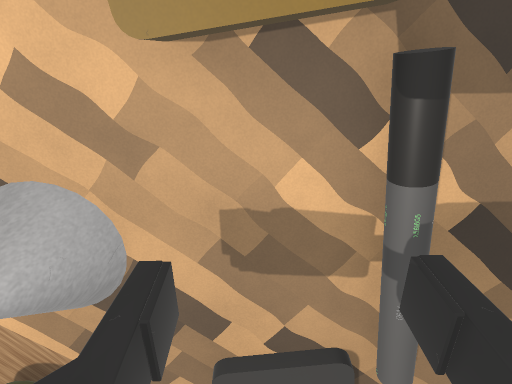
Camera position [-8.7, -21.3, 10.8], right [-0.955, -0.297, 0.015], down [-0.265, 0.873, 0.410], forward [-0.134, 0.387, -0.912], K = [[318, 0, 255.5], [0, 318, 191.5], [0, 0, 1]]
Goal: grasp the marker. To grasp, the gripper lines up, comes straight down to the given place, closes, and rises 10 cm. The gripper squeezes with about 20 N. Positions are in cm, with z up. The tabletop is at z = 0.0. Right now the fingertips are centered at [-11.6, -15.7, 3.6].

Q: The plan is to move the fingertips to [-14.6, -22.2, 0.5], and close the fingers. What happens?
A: It's held firmly, and lifts cleanly.

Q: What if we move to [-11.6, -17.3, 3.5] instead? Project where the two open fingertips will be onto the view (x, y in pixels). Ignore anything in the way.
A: [188, 242] and [430, 237]

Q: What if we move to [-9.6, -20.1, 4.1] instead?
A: [122, 126] and [433, 121]

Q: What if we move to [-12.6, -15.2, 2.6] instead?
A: [210, 288] and [412, 284]

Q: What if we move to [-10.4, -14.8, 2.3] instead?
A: [145, 274] and [343, 270]
